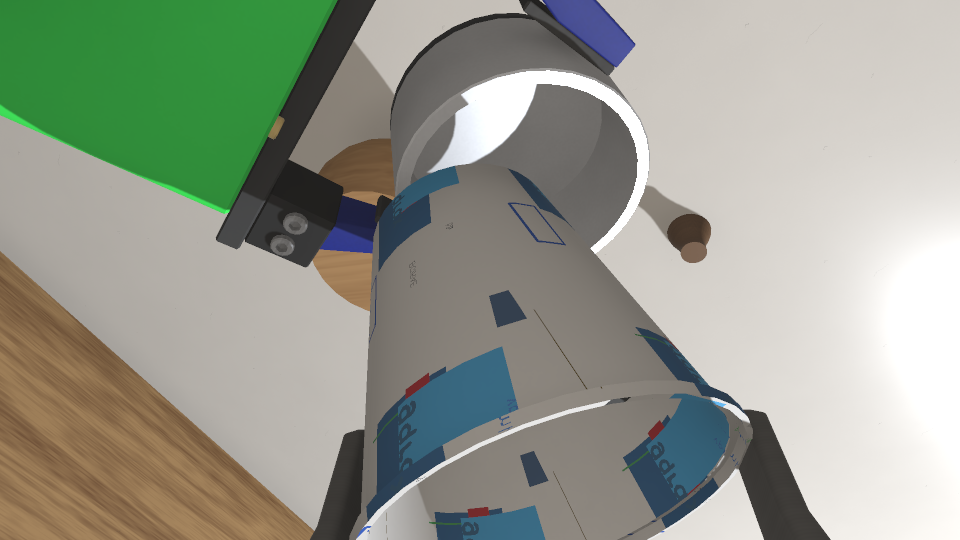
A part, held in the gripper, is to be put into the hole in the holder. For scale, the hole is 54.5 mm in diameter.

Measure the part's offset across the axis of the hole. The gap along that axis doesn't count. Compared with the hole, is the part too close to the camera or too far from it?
Too far
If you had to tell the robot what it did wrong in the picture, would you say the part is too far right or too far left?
I'd say it's too far left.
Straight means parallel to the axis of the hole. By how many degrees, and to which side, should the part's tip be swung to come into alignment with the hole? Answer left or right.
5 degrees, right
